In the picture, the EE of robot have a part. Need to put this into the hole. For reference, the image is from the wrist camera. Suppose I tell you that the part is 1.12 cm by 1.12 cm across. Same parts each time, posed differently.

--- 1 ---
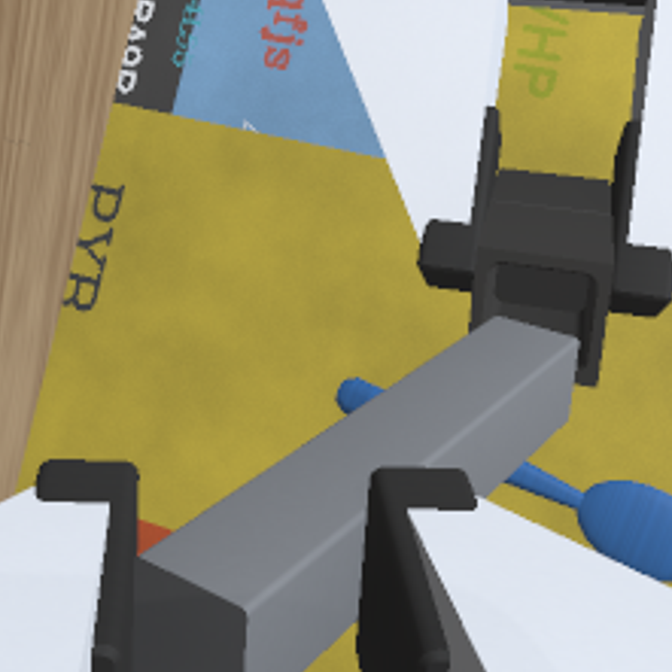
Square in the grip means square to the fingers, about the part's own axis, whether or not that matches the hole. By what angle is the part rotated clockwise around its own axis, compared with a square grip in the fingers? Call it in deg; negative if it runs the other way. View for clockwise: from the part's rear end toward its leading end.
+1

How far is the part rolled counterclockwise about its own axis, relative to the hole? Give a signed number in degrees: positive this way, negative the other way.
0

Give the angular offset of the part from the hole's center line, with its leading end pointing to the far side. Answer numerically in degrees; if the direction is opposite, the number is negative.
+1

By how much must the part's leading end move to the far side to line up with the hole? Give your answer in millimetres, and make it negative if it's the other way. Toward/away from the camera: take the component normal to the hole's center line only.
-5
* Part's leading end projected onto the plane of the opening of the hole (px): x=532, y=350

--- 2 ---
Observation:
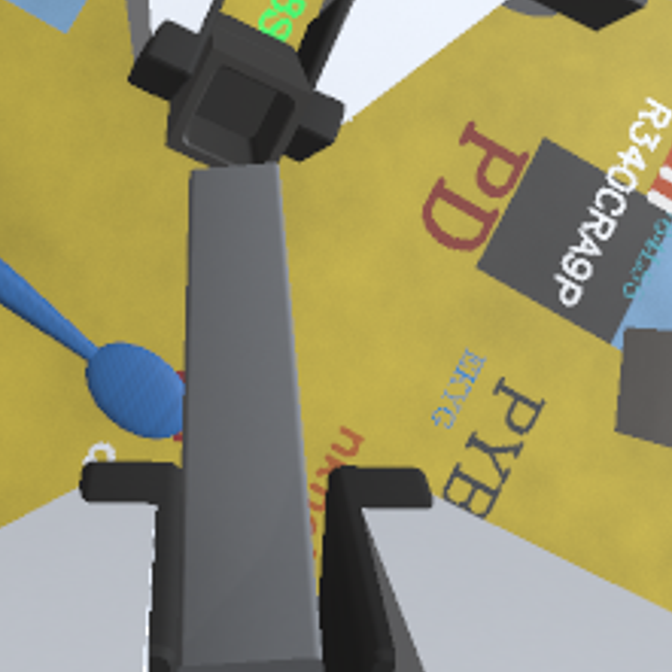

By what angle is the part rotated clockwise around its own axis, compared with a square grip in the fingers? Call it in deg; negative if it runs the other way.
-8

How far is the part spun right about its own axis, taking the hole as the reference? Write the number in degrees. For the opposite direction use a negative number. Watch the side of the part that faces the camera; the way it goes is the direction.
-31

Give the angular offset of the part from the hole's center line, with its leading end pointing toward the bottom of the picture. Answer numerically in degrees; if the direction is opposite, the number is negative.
-17

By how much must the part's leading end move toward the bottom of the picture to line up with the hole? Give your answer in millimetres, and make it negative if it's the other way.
-3
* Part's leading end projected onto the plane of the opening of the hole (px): x=231, y=140

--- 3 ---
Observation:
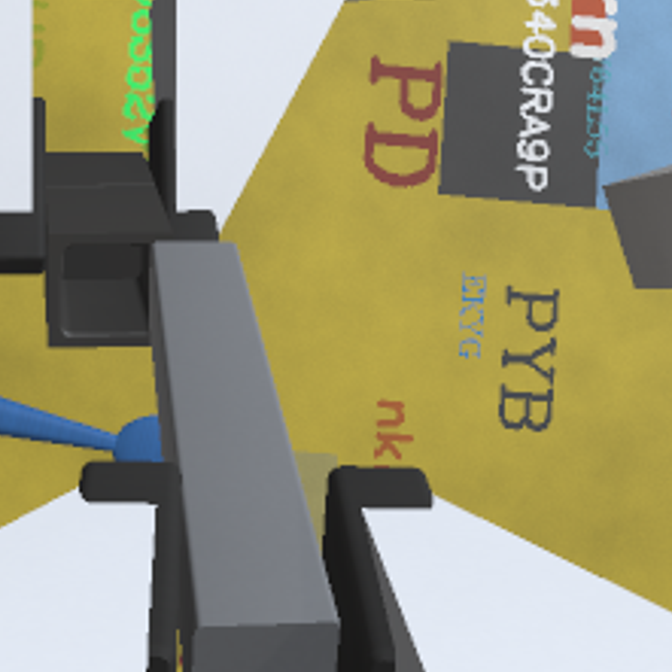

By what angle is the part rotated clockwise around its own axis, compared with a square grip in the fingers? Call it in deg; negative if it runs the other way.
+1

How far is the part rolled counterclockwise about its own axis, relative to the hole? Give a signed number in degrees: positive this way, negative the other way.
+1

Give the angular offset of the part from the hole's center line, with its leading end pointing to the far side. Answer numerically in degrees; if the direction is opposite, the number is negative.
-4

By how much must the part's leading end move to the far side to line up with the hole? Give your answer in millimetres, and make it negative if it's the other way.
+2
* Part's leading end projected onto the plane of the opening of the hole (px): x=183, y=257

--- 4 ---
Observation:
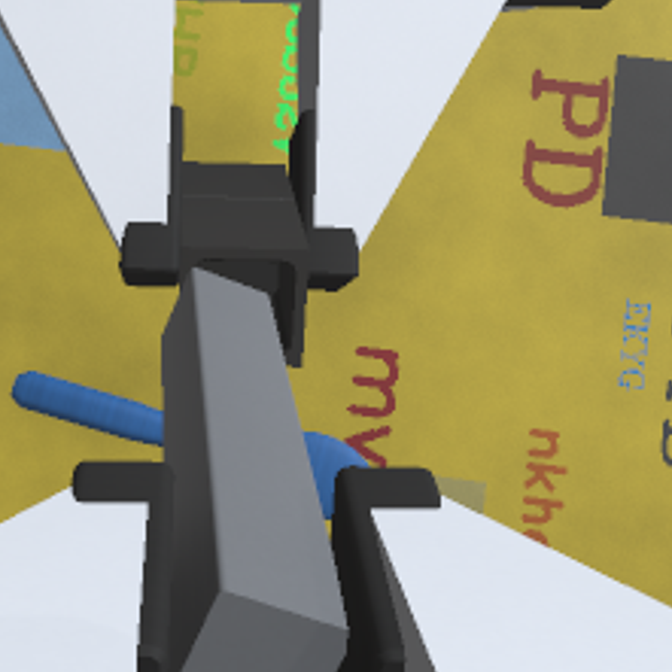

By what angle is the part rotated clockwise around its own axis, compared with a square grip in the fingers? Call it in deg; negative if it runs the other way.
+20

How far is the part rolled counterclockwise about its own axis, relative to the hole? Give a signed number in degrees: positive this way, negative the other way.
-20

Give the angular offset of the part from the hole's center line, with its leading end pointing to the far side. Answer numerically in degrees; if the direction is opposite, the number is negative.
0

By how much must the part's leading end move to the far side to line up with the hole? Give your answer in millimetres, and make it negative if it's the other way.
-1
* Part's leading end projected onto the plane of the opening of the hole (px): x=214, y=316

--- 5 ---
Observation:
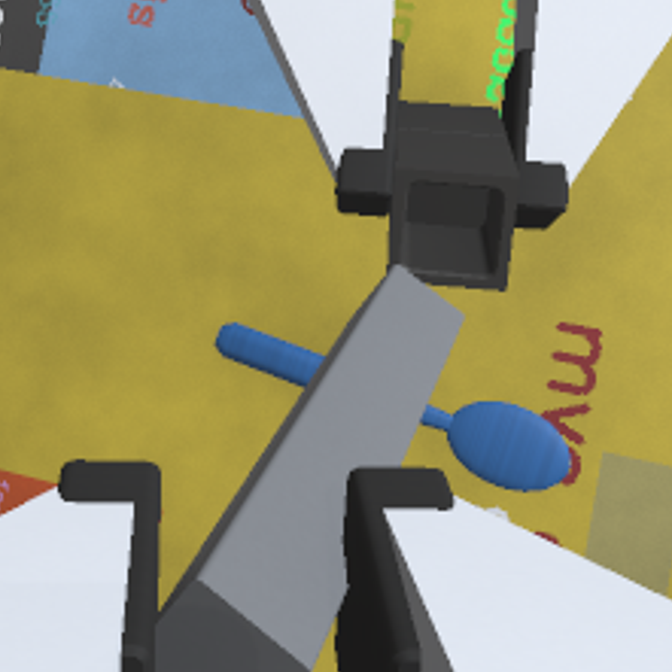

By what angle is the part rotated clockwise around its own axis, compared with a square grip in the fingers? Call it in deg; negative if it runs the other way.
+30

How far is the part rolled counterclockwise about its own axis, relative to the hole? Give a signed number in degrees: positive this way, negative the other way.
-31

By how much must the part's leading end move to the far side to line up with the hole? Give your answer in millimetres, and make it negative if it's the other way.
-7
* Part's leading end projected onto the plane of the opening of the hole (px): x=405, y=276
